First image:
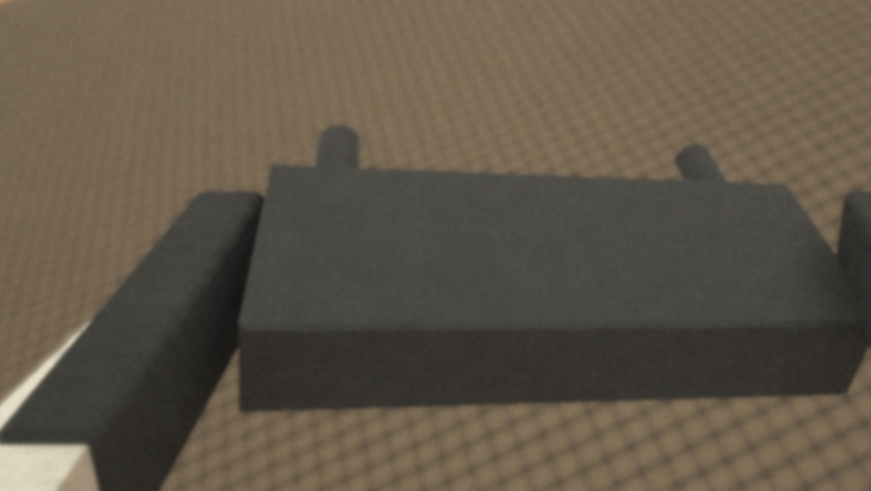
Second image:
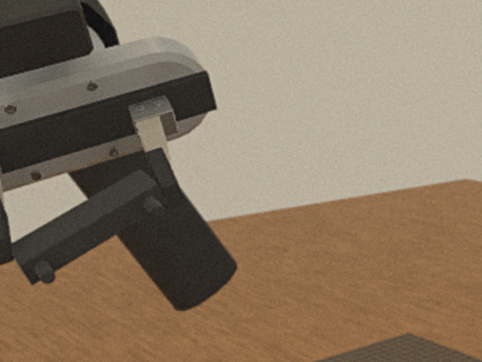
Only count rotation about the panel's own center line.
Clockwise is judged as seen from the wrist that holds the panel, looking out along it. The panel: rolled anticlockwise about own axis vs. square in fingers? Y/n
No

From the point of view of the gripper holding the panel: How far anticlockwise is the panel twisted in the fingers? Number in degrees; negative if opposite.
-10

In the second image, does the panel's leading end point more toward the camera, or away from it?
Toward

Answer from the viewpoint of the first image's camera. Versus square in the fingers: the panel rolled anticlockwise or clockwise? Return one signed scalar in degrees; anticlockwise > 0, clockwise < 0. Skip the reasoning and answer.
-10

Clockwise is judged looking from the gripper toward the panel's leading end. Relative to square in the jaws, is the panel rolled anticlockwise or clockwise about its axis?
Clockwise
